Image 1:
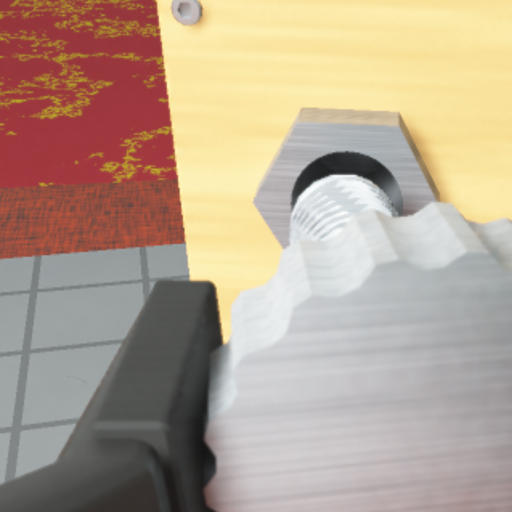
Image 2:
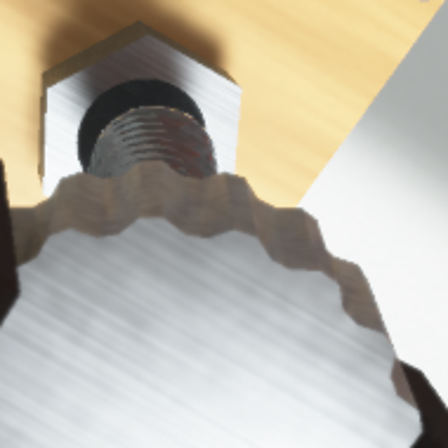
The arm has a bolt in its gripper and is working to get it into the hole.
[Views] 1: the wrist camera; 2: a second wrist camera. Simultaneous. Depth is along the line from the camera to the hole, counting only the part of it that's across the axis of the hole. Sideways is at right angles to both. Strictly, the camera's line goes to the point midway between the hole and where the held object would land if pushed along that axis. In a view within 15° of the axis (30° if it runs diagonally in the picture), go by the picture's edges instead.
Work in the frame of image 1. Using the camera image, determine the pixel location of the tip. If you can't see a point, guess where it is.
[342, 226]
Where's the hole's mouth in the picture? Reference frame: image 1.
[346, 206]
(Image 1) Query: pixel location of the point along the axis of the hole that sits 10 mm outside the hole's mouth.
[344, 229]
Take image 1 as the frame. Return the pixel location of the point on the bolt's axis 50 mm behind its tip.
[394, 363]
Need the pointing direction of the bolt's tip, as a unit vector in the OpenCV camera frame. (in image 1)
[-0.16, -0.55, 0.82]
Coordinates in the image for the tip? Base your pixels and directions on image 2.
[154, 163]
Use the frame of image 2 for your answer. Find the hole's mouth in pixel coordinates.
[141, 141]
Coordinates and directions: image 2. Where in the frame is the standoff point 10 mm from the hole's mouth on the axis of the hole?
[154, 165]
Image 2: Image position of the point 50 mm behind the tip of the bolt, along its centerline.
[155, 332]
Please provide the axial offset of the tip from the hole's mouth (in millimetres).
8.6 mm
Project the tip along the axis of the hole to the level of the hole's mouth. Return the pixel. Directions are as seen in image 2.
[143, 142]
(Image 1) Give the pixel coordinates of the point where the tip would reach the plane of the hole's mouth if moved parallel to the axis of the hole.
[344, 206]
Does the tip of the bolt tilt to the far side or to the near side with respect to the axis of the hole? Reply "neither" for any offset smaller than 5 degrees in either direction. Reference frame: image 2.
Far side
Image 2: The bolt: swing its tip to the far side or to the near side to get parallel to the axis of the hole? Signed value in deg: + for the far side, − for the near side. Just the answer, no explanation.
-6
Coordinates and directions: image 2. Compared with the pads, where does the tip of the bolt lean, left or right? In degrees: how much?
Right, 9 degrees
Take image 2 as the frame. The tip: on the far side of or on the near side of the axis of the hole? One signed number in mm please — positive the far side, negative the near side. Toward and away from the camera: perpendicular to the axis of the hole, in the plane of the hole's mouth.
0.3
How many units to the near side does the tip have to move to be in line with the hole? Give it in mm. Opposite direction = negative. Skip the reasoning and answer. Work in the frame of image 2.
0.3
